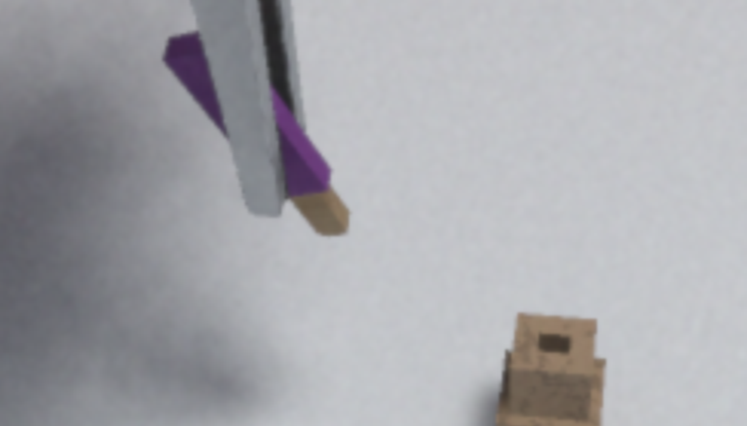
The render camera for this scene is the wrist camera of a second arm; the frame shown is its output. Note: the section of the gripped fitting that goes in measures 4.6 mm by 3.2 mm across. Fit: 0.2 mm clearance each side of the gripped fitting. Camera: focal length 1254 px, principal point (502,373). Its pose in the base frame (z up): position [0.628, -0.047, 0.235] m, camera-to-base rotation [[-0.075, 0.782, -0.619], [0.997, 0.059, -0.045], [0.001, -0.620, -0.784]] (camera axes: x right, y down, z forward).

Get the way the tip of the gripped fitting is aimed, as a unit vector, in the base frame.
[-0.17, 0.32, -0.93]

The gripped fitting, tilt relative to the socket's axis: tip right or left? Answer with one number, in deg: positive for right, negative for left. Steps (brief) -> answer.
Tip at (339,229)
30 mm back along its center line: (231,90)
If it were straight, that would be at (314,55)
The difference has a component of 83.8 px left
At about 8.27 px/mm, that's 83.8 / 8.27 = 10.1 mm
Its rear end leans asin(10.1 / 30) = 20° that way, so its tip points right
So: 20

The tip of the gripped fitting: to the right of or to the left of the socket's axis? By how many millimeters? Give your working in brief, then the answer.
Tip at (339,229), socket at (554,343)
Gap along the axis ≈ 21.6 mm
Pushed straight in, it lands at (353,329)
Its miss has a component of 200.2 px left
Scale that way ≈ 6.52 px/mm
Offset = 200.2 / 6.52 = 30.7 mm
So: Left, 30.7 mm

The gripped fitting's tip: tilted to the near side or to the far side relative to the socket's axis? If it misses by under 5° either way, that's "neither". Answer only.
Far side

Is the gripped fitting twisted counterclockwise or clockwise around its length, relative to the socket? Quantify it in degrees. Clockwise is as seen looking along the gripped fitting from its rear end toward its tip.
Unclear from this view: probably between 14° clockwise and 17° counterclockwise. A closer look or another angle would help.

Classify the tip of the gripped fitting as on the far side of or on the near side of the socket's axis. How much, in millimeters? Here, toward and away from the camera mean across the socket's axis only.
Far side, 4.6 mm

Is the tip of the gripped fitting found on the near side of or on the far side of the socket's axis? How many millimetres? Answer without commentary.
Far side, 4.6 mm

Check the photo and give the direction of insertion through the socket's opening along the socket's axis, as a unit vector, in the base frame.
[0.00, 0.00, -1.00]

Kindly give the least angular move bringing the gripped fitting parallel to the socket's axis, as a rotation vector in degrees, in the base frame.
[-19, -10, 0]

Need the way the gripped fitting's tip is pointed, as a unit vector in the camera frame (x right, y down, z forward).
[0.33, 0.47, 0.82]
